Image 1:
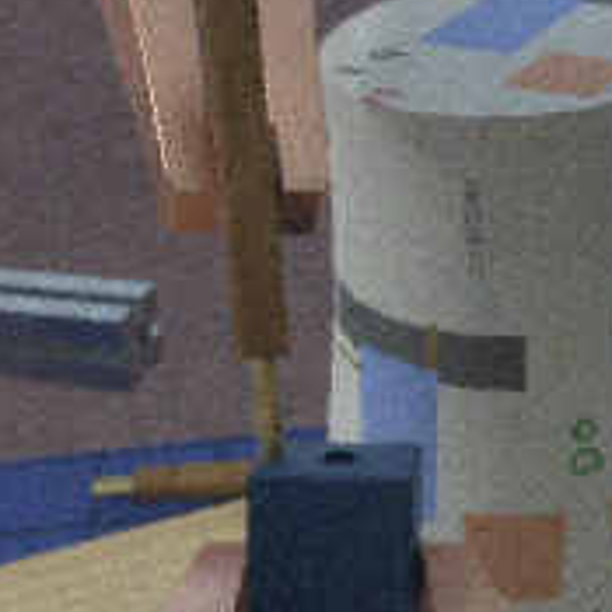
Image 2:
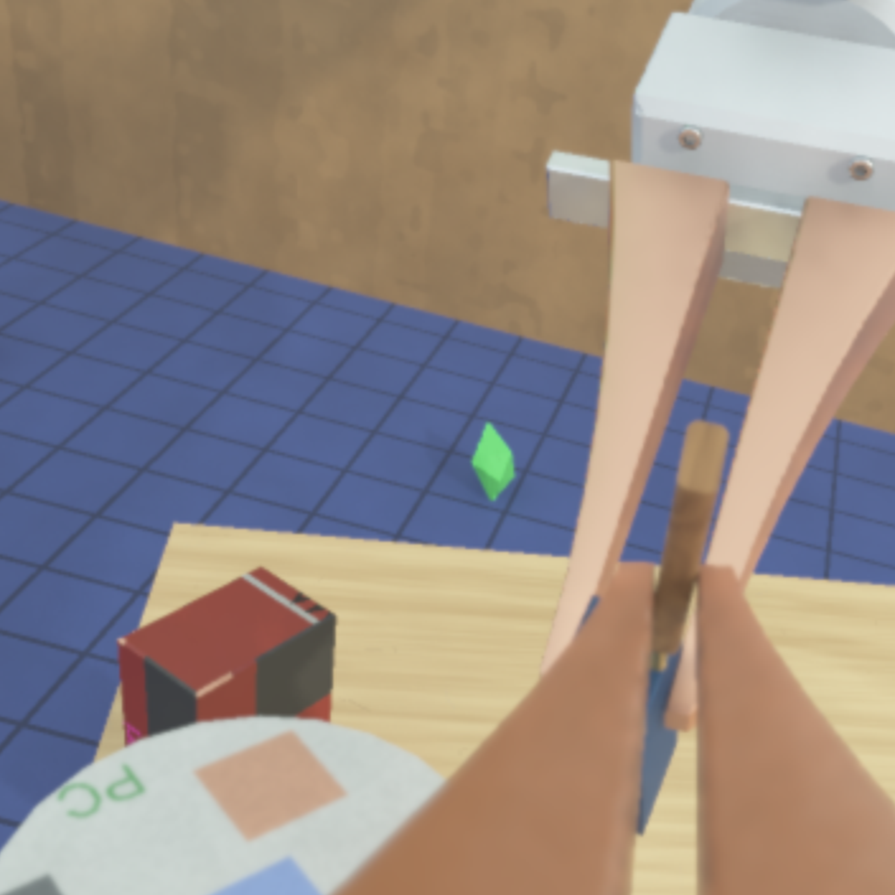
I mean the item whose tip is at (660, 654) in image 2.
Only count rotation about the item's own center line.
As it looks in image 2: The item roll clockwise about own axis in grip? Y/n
Yes
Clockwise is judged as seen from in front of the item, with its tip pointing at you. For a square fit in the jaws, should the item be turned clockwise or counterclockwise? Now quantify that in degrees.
Clockwise, 7.5°
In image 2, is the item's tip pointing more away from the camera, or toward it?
Away
